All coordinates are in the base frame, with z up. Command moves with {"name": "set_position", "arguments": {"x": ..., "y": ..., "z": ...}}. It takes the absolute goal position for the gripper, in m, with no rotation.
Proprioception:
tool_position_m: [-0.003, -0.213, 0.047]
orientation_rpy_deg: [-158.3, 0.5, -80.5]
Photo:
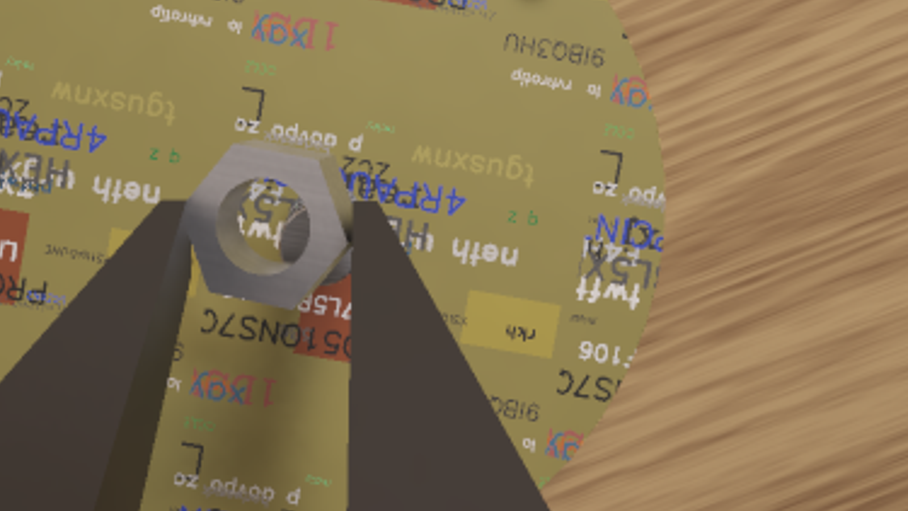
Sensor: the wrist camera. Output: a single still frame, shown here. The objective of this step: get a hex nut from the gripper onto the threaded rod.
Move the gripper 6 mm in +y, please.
{"name": "set_position", "arguments": {"x": -0.003, "y": -0.207, "z": 0.047}}
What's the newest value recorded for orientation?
[-158.3, 0.5, -80.5]
